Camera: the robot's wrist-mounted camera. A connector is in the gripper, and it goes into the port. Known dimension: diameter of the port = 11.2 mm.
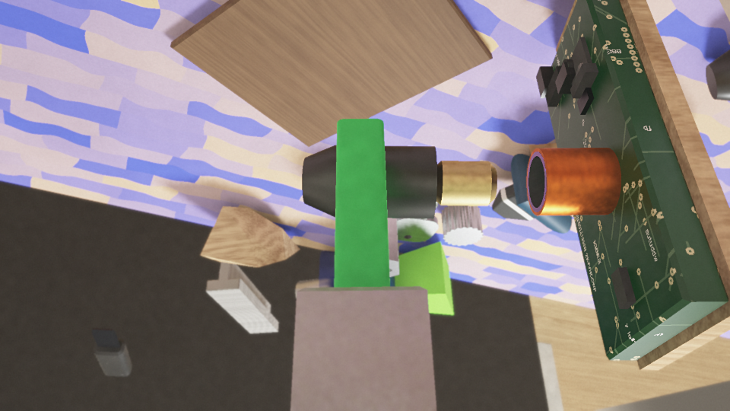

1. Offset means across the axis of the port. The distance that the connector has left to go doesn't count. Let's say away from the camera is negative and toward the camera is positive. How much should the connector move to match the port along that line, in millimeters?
+9.0 mm
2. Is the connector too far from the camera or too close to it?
Too far from the camera, by 9.0 mm.
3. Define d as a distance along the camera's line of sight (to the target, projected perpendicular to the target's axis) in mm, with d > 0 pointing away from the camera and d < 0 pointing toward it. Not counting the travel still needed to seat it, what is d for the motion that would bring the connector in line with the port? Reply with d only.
-9.0
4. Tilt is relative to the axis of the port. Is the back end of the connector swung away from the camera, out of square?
Yes
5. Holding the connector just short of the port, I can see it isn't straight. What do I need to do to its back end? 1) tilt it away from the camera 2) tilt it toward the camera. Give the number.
2
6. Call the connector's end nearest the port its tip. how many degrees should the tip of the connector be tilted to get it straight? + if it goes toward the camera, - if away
-2.7°
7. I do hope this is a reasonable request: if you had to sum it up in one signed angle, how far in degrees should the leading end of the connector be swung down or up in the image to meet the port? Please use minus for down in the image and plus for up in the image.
+1.6°
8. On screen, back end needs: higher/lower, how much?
Lower, 1.6°
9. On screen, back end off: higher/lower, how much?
Higher, 1.6°
